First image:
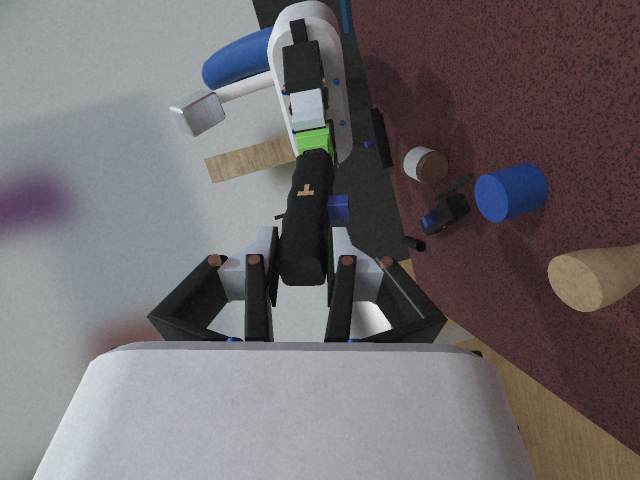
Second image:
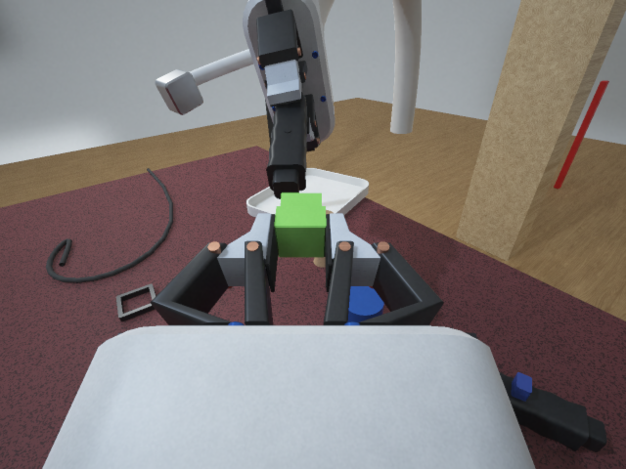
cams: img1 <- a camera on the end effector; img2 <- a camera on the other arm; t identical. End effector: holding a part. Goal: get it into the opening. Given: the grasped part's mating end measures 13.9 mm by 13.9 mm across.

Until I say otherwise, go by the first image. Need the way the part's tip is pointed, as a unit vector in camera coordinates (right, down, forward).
[0.08, -0.75, 0.66]

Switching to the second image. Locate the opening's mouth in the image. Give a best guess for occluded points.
(302, 206)

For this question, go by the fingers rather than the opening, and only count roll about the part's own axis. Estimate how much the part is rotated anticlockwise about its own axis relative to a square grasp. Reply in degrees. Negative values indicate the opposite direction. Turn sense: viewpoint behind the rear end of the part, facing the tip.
10

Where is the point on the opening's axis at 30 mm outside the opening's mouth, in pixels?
(303, 170)

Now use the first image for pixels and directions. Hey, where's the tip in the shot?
(317, 160)

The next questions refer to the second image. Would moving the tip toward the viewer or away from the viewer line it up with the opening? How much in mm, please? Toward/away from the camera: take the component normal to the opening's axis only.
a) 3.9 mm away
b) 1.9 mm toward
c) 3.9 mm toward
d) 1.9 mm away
c

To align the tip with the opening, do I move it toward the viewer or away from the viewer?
Toward

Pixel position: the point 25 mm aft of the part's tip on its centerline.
(288, 160)

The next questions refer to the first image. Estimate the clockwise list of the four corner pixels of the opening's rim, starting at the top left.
(302, 151), (324, 147), (327, 166), (306, 169)

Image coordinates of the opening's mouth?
(315, 159)

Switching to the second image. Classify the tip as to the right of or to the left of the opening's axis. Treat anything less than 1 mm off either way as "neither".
Left

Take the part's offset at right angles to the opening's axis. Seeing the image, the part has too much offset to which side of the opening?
The left

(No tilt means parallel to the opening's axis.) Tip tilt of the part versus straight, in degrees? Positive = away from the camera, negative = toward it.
+4°

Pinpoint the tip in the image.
(285, 190)

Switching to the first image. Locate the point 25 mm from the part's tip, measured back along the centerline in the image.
(313, 186)

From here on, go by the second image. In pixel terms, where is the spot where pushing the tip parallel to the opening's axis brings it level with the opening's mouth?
(284, 211)

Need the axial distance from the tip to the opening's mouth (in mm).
15.8

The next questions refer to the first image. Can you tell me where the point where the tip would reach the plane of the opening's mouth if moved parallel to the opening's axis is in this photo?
(317, 145)

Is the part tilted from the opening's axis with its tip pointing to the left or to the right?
Right
